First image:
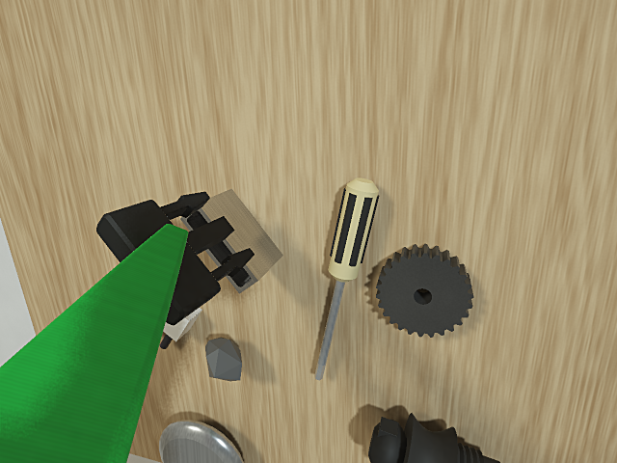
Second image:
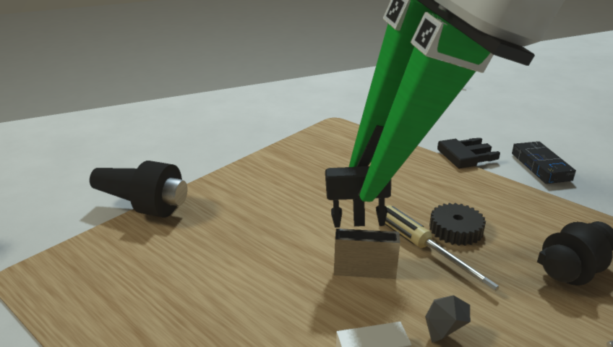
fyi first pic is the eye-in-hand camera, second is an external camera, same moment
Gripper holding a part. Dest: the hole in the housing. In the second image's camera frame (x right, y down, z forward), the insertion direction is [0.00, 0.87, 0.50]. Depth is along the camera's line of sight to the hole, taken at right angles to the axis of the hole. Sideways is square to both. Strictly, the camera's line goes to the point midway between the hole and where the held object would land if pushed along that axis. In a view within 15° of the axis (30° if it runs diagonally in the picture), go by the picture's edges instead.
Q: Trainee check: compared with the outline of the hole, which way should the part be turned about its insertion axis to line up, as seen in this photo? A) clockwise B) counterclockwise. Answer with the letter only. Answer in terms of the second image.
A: A
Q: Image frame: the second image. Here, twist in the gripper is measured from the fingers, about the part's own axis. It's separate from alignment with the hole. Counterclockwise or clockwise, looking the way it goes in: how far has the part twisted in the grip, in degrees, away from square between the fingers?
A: clockwise, 18.3 degrees
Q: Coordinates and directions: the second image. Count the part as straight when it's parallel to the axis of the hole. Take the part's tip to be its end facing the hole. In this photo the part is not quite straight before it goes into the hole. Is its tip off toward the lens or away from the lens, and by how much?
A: Away from the lens, 8.2°
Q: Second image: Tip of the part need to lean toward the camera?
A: Yes
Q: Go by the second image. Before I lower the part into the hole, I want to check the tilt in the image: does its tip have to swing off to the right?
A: No
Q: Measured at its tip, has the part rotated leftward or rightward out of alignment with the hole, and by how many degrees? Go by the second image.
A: Rightward, 3.6°
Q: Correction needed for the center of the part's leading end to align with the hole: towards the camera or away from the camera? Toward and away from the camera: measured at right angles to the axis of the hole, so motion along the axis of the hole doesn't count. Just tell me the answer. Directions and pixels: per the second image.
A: Towards
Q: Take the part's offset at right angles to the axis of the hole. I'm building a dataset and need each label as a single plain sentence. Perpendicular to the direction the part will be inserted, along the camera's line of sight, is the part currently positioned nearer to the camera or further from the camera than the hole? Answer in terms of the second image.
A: It is positioned further from the camera.
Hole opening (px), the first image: [218, 249]
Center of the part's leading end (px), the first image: [225, 227]
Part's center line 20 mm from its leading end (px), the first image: [190, 244]
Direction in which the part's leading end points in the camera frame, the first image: [0.44, -0.32, 0.84]
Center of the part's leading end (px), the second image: [359, 223]
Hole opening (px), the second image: [367, 235]
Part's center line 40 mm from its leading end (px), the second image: [358, 175]
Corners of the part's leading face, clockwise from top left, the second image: [334, 220], [383, 218], [384, 226], [334, 227]
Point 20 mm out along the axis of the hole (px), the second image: [369, 209]
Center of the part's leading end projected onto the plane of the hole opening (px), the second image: [359, 225]
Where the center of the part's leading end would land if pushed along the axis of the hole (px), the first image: [227, 226]
